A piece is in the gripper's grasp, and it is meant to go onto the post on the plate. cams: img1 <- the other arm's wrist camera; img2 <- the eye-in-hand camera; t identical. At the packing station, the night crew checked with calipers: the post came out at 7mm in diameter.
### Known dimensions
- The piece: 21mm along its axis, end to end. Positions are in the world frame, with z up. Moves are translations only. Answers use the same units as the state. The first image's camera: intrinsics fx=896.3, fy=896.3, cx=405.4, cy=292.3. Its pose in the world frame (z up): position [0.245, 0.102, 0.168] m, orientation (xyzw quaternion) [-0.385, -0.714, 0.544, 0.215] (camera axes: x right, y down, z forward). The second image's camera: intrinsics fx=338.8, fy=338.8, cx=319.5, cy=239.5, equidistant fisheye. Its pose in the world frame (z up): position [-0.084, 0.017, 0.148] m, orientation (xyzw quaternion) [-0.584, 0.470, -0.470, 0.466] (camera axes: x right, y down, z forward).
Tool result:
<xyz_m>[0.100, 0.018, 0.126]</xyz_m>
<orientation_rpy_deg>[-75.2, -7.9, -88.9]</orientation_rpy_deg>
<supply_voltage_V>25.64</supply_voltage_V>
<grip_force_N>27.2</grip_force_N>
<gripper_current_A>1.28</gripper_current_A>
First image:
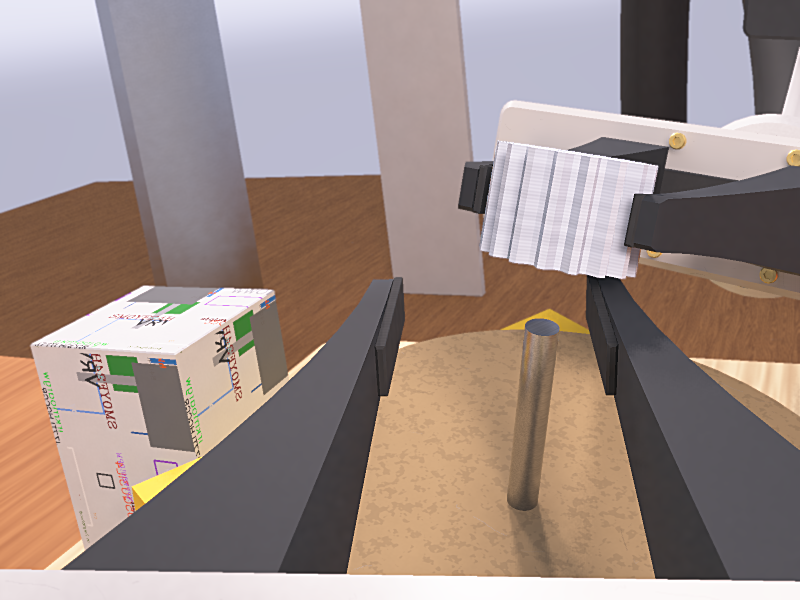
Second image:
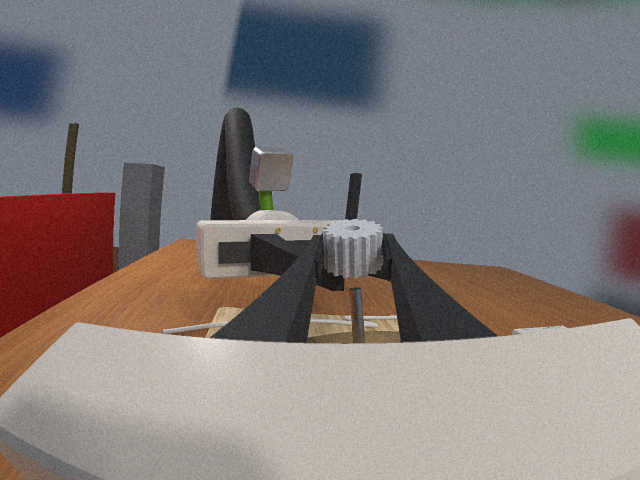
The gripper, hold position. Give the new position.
[0.100, 0.018, 0.126]

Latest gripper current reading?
1.28 A
